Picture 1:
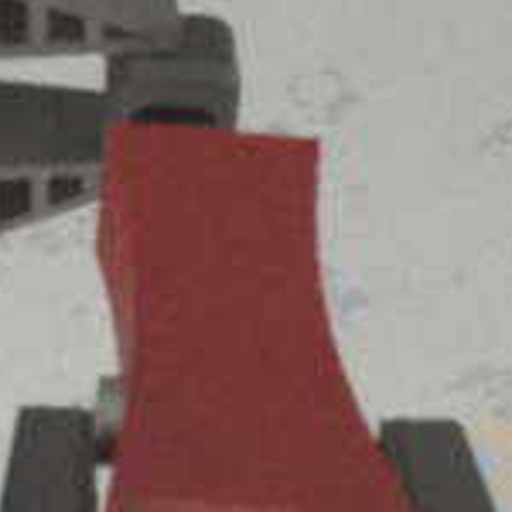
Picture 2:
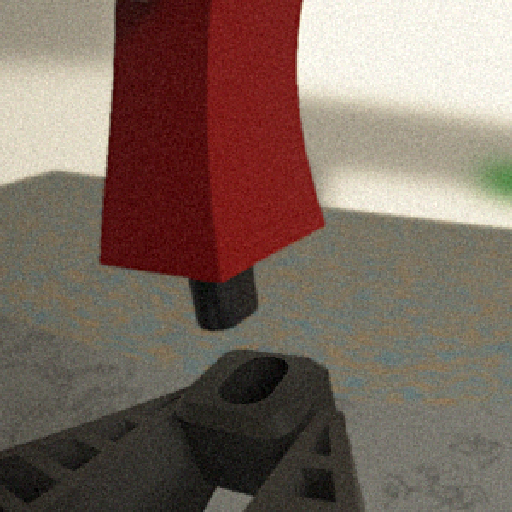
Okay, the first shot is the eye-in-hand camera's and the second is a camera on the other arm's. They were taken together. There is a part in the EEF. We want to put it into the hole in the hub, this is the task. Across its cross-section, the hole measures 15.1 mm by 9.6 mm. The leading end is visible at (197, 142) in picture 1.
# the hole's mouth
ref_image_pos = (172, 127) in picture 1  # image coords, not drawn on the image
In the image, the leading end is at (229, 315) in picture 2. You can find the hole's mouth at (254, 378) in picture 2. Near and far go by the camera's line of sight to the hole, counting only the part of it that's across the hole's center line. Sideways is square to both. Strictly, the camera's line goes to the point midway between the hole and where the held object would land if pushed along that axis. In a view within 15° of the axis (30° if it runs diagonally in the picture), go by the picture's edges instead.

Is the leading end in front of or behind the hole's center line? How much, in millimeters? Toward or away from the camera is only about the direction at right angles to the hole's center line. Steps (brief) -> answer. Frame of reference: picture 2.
Picture 2: leading end at (229, 315), hole at (254, 378)
Picture 1: leading end at (197, 142), hole at (172, 127)
Let g be the gap along the axis, d the offset away from picture 2's camera, and s the offset to the right in picture 2
s ≈ -1.8 mm
In picture 2 it looks 10.8 mm out along the axis: 0.86 g + 0.5 d + 0.01 s = 10.8
In picture 1 it looks 3.8 mm across the axis (right is positive): 0.86 d + 0.51 s = 3.8
Solving: g = 9.4 mm, d = 5.5 mm
Answer: 5.5 mm behind
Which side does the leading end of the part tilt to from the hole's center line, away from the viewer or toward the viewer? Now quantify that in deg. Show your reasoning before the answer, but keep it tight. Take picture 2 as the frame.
If it were straight, the part would be seen about 68° from end-on
It's seen about 68° from end-on
Its rear end leans 68 - 68 = 0°
Answer: 0 degrees
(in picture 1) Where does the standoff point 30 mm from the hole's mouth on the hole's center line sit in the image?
(179, 260)
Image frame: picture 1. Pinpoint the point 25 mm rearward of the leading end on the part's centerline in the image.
(209, 260)
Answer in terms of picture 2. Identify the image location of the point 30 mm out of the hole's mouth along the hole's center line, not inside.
(222, 193)
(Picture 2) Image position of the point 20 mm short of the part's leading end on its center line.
(212, 193)
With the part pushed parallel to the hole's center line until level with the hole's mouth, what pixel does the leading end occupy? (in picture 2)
(240, 365)
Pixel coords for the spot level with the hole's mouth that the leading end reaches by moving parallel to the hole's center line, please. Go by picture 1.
(194, 105)
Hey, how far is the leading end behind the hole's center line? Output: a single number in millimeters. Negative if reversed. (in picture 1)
-4.3
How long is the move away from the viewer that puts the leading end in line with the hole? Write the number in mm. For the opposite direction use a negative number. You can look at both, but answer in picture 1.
4.3
